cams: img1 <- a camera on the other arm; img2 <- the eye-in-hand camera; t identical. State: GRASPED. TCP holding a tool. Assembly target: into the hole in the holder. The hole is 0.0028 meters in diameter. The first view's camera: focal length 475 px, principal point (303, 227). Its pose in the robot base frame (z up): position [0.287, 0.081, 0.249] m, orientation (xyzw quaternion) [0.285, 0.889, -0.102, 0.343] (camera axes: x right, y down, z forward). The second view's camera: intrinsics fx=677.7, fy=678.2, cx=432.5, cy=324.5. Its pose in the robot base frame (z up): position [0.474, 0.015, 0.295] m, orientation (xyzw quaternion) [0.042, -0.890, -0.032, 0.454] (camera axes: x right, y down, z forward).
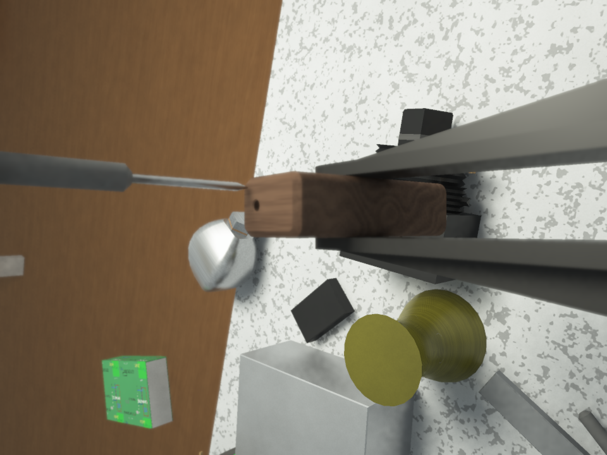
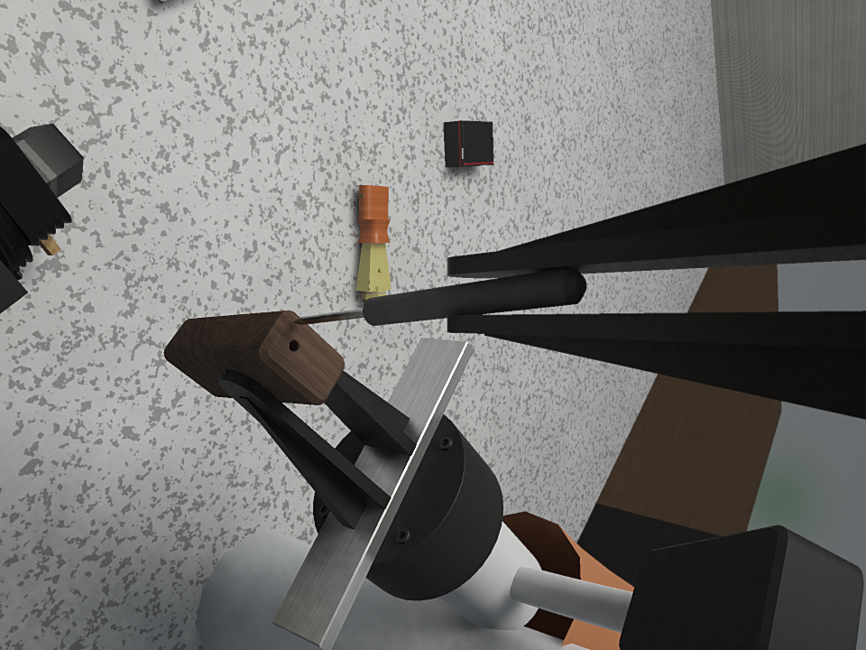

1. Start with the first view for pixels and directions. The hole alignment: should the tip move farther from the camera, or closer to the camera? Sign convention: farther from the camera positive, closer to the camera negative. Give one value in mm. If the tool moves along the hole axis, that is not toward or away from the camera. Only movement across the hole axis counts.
-4.1
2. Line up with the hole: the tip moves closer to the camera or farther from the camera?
Closer
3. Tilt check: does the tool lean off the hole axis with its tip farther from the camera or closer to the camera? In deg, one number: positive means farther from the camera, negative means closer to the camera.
-2
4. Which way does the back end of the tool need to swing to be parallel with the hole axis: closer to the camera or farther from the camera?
Closer
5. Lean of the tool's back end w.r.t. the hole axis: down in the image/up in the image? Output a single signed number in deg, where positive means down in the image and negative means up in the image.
-1
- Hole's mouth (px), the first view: (255, 205)
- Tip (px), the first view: (247, 187)
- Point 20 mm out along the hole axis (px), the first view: (179, 203)
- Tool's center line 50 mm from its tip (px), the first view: (21, 169)
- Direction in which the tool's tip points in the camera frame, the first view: [0.82, 0.02, 0.58]
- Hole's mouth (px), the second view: (294, 346)
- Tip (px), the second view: (294, 321)
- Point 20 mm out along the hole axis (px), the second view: (344, 345)
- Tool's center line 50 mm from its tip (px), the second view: (436, 303)
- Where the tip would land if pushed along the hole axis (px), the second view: (294, 321)
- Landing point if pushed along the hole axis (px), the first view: (248, 187)
